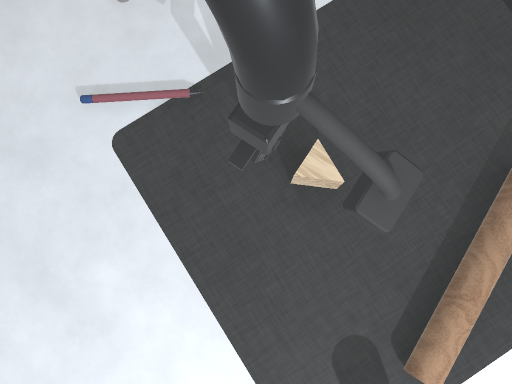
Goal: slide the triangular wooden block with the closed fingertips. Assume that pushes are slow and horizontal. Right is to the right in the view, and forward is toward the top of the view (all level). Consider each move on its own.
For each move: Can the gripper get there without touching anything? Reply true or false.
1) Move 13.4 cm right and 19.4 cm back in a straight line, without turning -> false
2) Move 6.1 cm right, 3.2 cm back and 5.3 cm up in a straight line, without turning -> false
